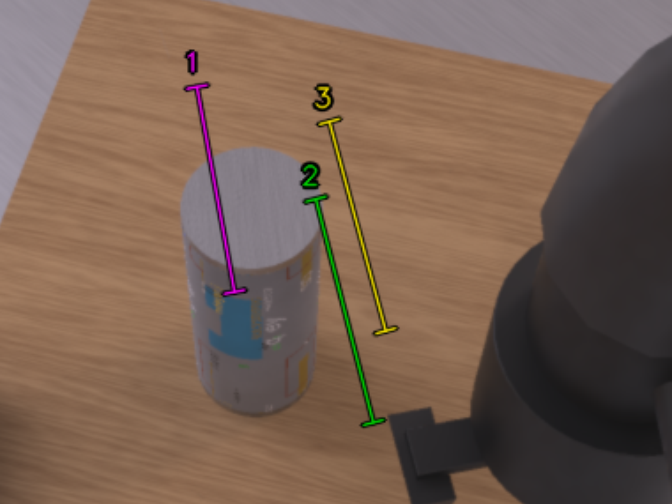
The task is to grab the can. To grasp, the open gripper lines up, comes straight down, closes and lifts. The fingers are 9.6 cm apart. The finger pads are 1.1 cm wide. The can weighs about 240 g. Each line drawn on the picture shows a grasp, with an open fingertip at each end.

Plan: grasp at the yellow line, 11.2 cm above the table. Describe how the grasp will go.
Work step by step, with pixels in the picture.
Open fingertips: (329, 121) and (385, 330)
Way in: clear.
Between the pads: nothing. They close 0.8 cm to the side of it.
Answer: The fingers miss it, and close on air.
